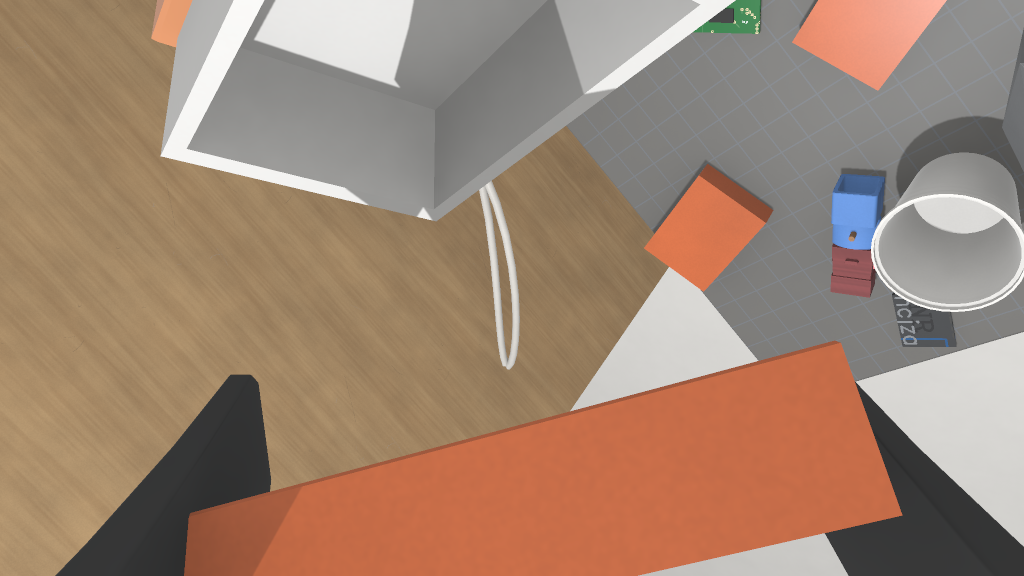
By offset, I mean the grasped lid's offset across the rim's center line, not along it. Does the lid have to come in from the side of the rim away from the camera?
Yes
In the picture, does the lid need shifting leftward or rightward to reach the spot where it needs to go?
It needs shifting leftward.
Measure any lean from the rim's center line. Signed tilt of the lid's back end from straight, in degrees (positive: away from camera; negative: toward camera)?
+4°
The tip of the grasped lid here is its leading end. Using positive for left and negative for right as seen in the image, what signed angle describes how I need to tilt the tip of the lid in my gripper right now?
-13°
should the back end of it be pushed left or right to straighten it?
left
